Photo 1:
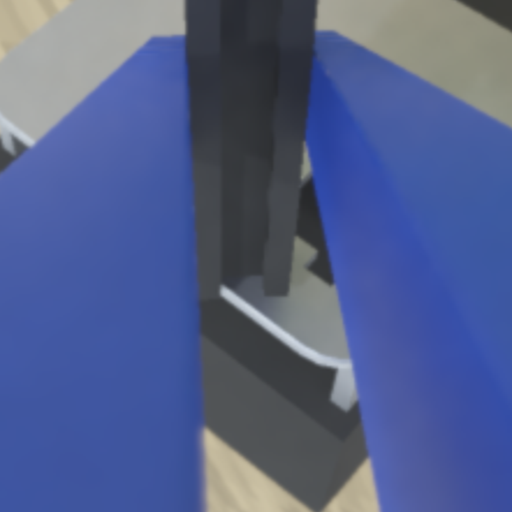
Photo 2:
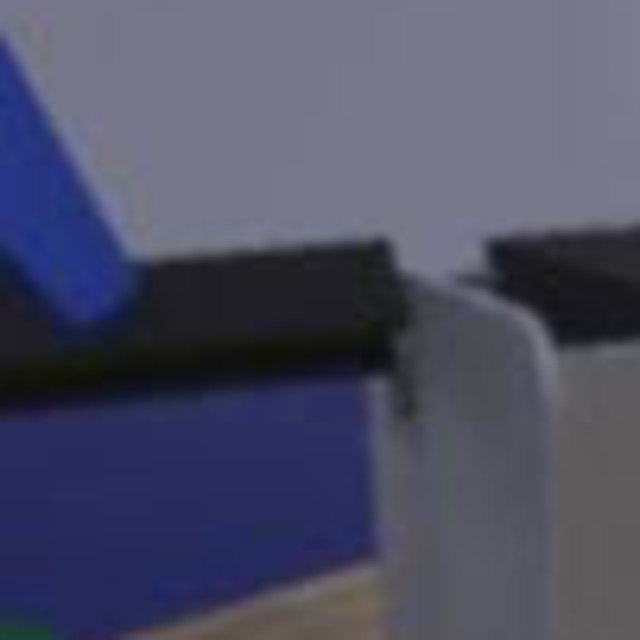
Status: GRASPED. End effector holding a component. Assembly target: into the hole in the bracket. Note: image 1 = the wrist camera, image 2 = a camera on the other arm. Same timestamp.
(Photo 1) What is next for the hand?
Roll the component 43° clockwise, as seen from its tail end. Shift the component 11 mm to the right and 8 mm away from the viewer. Then push it straight in.
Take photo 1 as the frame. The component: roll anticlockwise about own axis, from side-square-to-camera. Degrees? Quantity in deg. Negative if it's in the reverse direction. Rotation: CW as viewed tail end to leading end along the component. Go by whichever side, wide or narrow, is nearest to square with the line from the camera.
+4
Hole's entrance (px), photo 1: [322, 225]
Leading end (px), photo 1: [240, 258]
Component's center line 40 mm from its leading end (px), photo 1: [245, 63]
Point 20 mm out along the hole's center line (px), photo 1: [335, 140]
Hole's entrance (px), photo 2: [402, 395]
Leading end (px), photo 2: [392, 306]
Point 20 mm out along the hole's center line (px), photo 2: [248, 413]
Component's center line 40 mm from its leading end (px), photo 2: [71, 338]
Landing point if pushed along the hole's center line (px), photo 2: [406, 304]
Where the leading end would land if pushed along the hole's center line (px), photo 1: [239, 264]
